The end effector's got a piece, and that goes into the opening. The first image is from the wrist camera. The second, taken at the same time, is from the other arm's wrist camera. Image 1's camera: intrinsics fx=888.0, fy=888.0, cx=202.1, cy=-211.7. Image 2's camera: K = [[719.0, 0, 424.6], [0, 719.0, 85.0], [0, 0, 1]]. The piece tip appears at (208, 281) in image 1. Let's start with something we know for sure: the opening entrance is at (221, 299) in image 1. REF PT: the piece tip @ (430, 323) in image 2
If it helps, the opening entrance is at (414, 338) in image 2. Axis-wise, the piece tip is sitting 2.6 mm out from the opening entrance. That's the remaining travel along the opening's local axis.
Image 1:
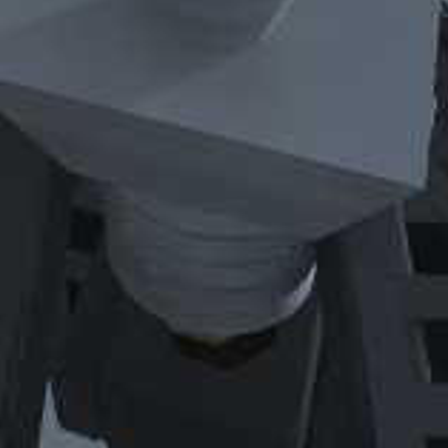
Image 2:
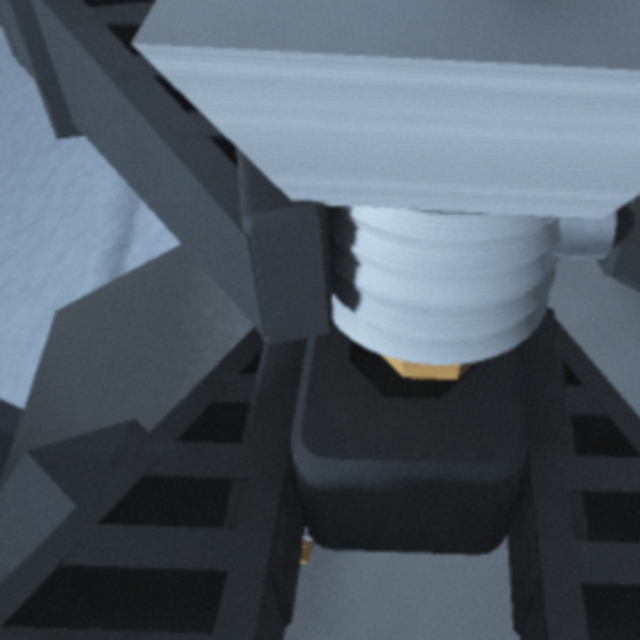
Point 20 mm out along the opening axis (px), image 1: (229, 184)
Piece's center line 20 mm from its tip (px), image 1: (211, 154)
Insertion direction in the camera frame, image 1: [-0.02, 0.82, 0.57]
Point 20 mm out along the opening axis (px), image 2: (420, 187)
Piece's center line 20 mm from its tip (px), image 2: (445, 169)
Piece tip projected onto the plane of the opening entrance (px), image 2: (429, 339)
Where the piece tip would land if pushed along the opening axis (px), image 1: (208, 294)
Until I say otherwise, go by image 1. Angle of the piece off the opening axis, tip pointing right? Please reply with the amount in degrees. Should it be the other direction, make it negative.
1
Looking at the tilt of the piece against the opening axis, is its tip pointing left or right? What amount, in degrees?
1° right
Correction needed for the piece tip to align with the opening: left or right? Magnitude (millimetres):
1 mm right
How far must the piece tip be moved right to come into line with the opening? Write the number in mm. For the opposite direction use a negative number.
1
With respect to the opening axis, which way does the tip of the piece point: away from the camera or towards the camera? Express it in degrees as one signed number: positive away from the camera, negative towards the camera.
-2
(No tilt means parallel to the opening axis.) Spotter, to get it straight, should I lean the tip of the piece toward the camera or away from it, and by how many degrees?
Away from the camera, 2°
